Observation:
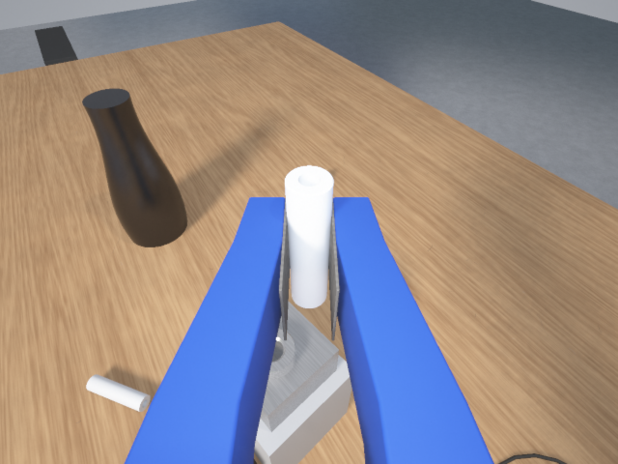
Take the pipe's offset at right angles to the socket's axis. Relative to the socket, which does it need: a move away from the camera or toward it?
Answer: away
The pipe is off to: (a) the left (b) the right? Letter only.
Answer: b
